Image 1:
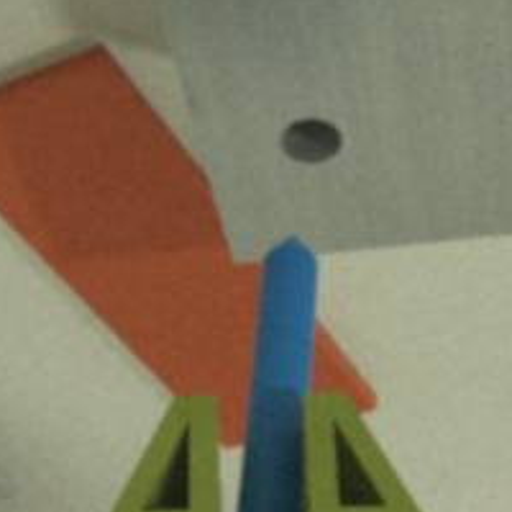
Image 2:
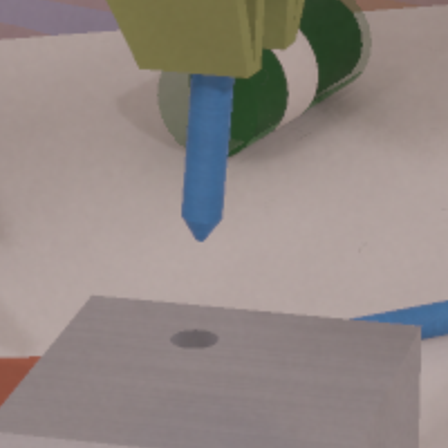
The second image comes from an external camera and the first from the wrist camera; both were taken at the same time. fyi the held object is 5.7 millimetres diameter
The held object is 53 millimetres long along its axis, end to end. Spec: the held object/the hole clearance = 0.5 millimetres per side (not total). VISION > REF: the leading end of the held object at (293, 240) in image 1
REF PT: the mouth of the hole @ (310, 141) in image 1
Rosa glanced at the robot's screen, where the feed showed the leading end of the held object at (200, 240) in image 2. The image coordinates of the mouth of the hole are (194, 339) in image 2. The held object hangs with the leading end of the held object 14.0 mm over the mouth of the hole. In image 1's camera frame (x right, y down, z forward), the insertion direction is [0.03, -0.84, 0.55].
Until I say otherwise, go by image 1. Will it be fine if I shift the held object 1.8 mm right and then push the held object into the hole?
Not yet. Swing the held object's tail end 3.4° right and 4.0° away from the camera, pivoting on its tip. Then make that move, and push it straight in.

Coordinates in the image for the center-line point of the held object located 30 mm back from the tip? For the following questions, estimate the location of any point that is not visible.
(271, 478)

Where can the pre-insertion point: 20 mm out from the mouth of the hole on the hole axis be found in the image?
(310, 287)

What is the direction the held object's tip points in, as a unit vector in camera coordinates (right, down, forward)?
[0.09, -0.80, 0.60]

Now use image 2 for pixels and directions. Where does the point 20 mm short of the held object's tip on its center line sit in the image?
(210, 98)

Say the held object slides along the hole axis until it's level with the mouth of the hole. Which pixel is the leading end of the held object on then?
(201, 334)

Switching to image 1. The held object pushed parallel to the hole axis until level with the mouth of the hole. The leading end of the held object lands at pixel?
(293, 139)
